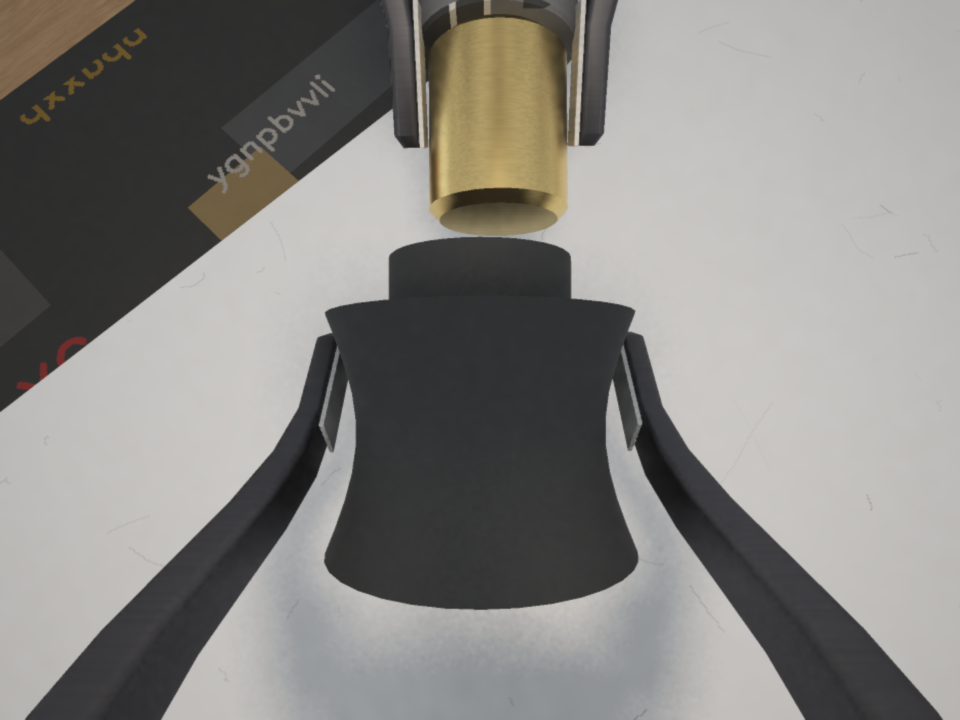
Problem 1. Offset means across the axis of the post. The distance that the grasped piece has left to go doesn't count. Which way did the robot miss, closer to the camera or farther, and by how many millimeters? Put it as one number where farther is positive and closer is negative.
+4.0 mm

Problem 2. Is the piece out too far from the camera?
Yes

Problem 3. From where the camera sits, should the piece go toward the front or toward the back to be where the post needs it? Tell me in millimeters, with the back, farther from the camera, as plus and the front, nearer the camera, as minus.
-4.0 mm

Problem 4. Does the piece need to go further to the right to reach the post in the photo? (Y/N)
Y
